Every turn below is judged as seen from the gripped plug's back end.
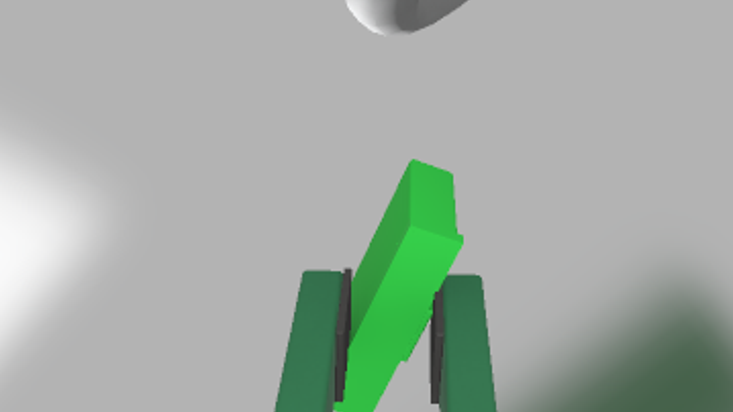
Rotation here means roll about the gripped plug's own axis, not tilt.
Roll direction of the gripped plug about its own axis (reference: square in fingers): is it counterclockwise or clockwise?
Clockwise
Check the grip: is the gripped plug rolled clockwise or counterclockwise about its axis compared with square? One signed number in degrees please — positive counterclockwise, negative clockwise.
-20
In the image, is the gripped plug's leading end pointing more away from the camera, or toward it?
Away
